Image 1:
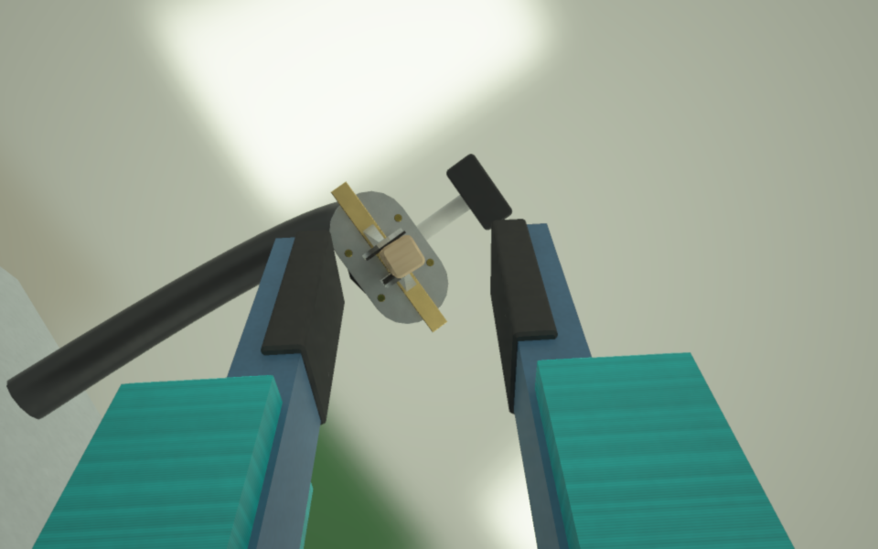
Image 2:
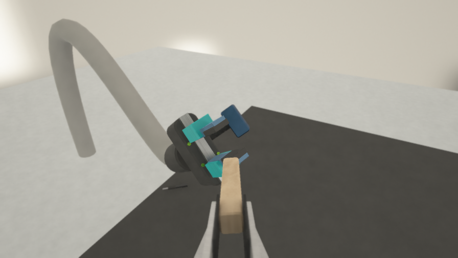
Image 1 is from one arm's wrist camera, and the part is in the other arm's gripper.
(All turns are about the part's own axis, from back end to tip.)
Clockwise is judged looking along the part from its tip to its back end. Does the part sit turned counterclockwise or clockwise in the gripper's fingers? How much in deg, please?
Clockwise, 4°

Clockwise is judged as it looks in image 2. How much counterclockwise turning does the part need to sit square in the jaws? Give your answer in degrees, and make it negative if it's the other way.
-4

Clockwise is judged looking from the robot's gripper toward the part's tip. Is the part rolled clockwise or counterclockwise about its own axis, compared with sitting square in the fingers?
Counterclockwise
